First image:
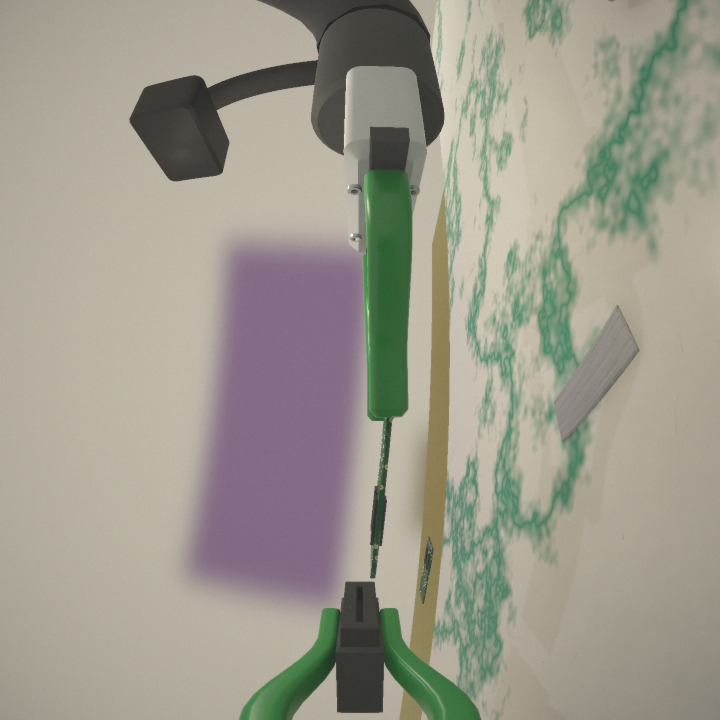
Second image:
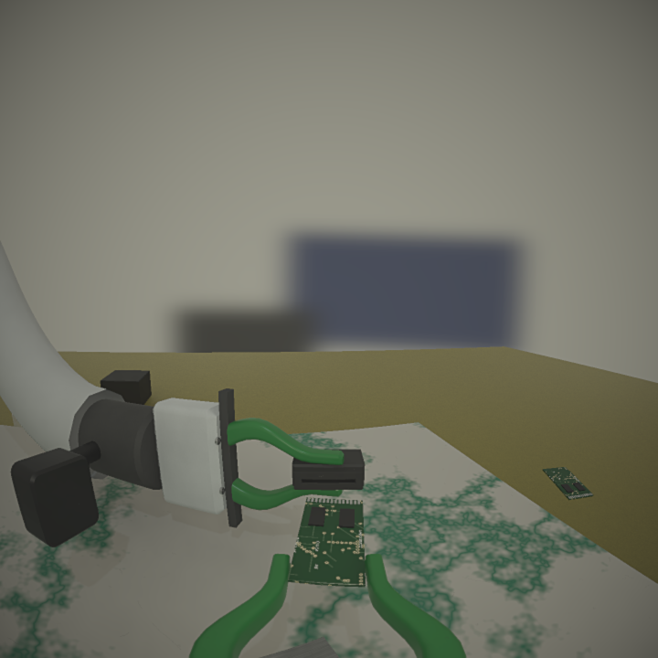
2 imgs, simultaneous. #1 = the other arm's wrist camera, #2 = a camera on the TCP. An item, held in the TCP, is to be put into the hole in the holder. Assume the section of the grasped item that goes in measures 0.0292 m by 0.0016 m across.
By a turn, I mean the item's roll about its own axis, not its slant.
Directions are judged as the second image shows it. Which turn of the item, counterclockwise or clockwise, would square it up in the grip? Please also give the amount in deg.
2° counterclockwise
